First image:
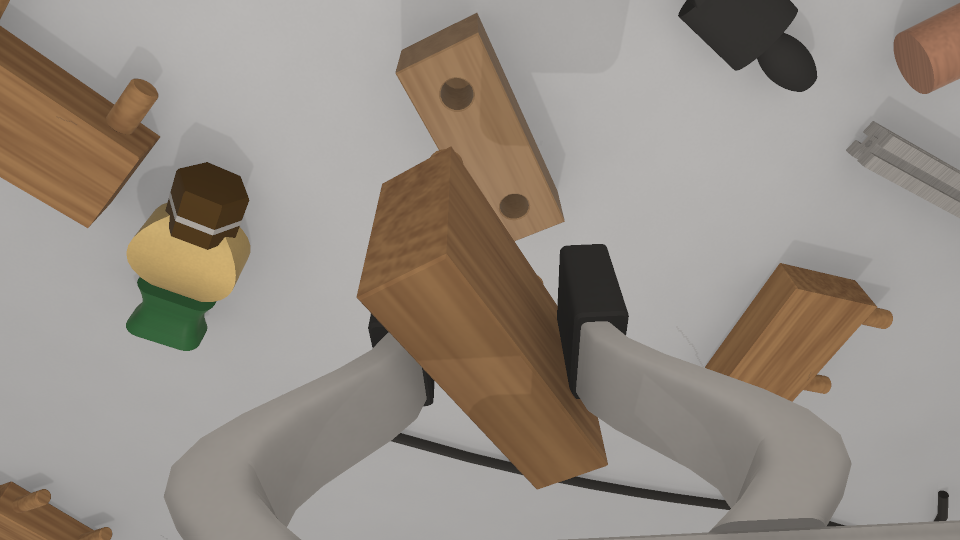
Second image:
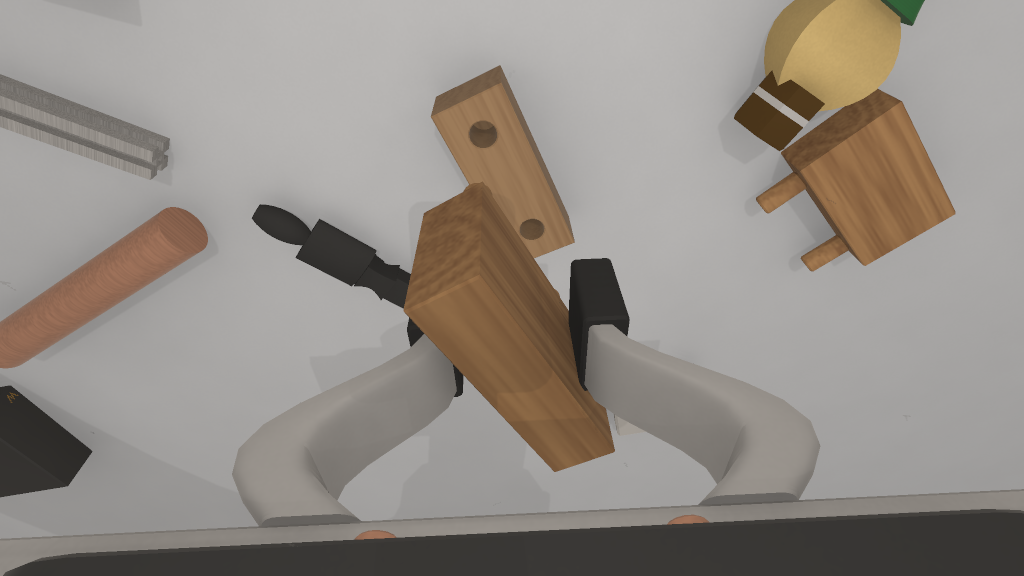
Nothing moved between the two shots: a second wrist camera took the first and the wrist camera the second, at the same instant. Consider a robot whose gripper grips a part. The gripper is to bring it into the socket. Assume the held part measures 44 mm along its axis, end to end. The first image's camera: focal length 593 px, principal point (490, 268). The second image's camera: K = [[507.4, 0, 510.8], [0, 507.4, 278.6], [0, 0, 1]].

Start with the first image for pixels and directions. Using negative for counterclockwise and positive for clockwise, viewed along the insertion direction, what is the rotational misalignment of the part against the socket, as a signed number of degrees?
-4.8°
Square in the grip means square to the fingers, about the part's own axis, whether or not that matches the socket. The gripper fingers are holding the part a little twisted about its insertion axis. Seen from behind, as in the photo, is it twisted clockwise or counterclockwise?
Counterclockwise
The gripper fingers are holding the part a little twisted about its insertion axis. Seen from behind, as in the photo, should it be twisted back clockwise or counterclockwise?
Clockwise
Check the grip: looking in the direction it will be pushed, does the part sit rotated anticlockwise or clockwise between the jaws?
It sits rotated anticlockwise between the jaws.
